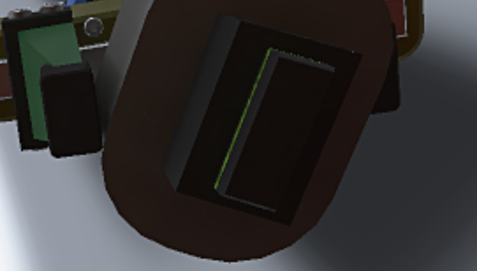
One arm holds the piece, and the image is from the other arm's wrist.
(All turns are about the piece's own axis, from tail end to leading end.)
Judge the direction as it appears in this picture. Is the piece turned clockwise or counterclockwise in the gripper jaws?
Clockwise
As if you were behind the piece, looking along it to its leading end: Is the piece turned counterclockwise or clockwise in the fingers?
Counterclockwise
